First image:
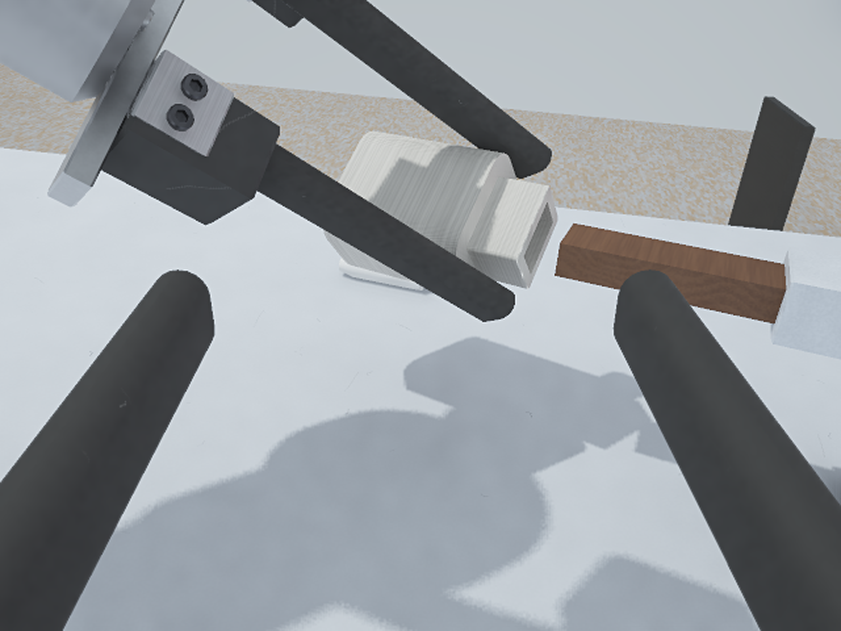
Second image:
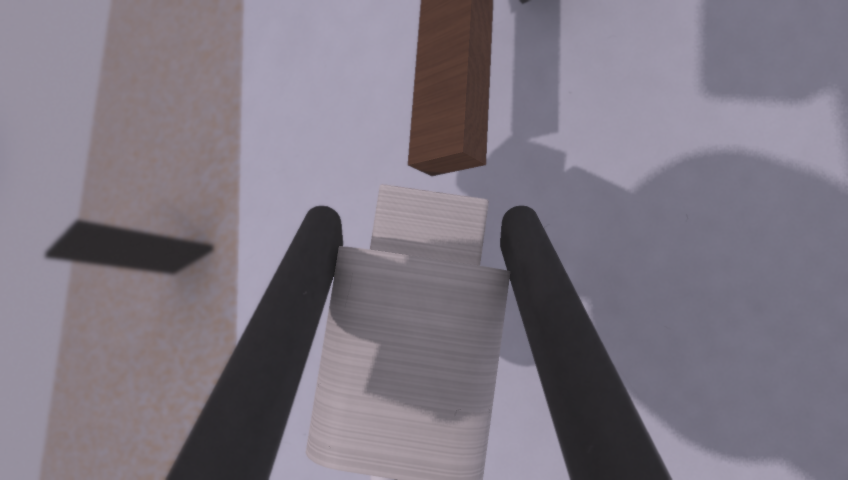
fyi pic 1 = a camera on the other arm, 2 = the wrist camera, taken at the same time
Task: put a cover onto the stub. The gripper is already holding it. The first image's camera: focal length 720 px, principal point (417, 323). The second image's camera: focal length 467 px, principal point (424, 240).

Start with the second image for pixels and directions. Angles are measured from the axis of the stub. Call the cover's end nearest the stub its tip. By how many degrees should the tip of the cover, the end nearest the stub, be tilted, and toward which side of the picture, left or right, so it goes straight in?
5° to the left

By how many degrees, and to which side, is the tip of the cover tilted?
5° to the right

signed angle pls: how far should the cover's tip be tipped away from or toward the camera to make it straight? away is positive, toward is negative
+7°

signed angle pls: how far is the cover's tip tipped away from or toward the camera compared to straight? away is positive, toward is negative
-7°

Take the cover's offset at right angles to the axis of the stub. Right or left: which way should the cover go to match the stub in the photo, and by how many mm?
Right, 2.6 mm

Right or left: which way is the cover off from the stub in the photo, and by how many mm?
Left, 2.6 mm

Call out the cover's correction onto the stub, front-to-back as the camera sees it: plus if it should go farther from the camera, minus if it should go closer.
-1.8 mm

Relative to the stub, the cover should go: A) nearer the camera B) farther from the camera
A
